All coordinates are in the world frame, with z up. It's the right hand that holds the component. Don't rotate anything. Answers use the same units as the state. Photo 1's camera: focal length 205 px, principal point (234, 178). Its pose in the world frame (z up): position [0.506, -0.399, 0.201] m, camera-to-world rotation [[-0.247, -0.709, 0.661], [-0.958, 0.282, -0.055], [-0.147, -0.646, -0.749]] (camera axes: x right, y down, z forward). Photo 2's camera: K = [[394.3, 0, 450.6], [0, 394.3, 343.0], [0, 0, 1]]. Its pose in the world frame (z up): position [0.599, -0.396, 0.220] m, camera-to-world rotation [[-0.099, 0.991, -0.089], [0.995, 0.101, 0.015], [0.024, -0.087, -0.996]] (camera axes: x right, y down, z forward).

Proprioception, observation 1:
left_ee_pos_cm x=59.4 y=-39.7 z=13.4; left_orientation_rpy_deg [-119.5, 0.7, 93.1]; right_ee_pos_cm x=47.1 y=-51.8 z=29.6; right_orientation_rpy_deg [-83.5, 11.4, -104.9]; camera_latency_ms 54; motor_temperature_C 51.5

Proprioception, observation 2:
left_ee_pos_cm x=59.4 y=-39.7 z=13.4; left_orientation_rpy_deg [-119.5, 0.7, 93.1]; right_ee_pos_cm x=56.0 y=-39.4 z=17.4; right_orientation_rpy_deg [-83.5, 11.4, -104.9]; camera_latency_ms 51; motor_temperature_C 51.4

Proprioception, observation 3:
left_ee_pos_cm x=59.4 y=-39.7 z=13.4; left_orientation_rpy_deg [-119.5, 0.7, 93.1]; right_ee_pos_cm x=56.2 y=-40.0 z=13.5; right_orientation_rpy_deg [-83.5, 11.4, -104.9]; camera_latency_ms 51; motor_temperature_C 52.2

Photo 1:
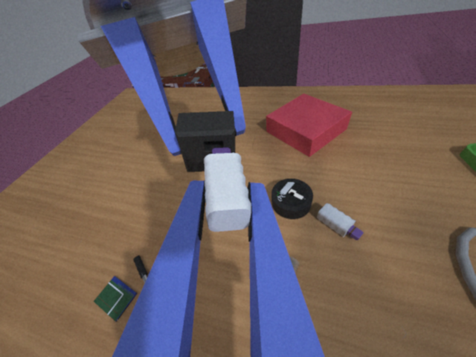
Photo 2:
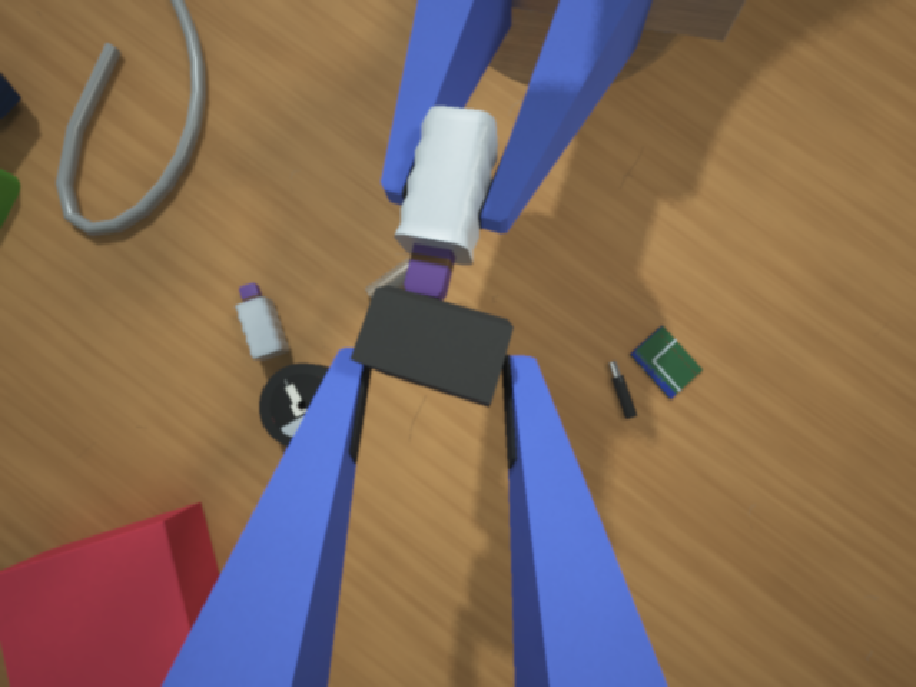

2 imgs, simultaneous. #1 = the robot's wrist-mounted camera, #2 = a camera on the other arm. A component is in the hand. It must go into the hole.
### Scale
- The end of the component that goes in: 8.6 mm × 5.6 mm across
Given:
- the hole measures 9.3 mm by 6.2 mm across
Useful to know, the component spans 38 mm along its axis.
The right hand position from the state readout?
x=56.2 y=-40.0 z=13.5

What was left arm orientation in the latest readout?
[-119.5, 0.7, 93.1]

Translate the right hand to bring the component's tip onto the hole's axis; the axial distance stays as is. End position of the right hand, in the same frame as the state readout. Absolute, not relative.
x=56.2 y=-39.7 z=13.7
